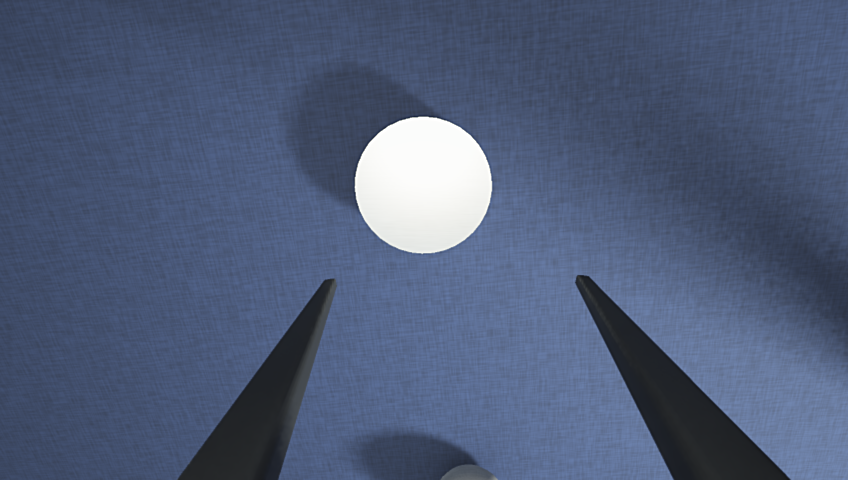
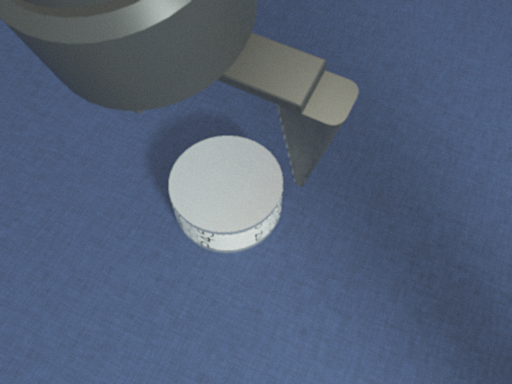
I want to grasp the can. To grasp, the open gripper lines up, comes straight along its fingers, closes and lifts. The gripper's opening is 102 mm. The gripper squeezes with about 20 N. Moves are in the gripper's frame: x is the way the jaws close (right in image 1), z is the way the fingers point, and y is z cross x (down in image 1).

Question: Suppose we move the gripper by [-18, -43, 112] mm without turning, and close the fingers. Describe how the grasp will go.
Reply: It slips out as the fingers close.

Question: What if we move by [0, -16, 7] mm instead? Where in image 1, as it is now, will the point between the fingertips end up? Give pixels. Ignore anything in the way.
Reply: [455, 241]

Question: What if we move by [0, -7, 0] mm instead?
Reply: [455, 268]

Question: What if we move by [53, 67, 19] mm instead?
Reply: [545, 352]

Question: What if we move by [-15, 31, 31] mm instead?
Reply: [422, 290]

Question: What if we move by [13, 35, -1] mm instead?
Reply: [482, 340]

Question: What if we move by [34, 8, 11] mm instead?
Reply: [526, 278]

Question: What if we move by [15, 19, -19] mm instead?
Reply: [493, 345]

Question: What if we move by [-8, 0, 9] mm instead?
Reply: [436, 268]
